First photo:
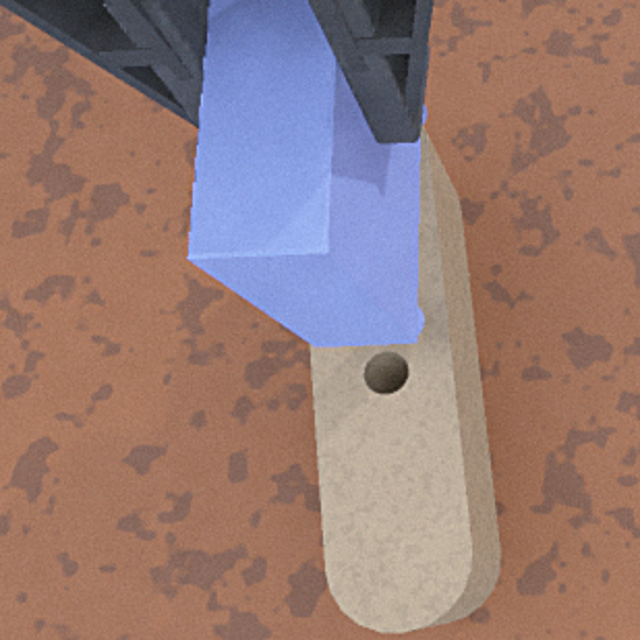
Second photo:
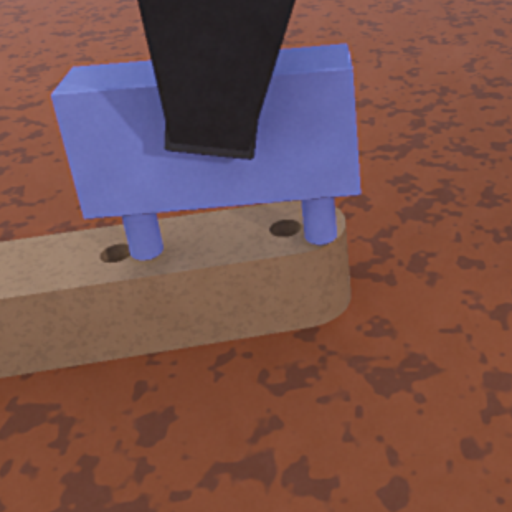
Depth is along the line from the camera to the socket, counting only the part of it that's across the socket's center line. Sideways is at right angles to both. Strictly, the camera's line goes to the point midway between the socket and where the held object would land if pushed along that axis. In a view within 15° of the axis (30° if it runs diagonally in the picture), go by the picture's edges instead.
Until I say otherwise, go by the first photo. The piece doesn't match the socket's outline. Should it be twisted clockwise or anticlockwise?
anticlockwise
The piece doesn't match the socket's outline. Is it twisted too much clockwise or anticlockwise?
clockwise
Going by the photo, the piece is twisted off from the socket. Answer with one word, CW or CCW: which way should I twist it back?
CCW
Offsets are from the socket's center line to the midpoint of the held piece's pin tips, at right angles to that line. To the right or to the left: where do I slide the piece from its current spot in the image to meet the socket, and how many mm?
To the left, 10 mm
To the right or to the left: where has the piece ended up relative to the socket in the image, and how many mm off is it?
To the right, 10 mm
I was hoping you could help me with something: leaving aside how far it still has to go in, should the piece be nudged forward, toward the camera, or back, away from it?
forward
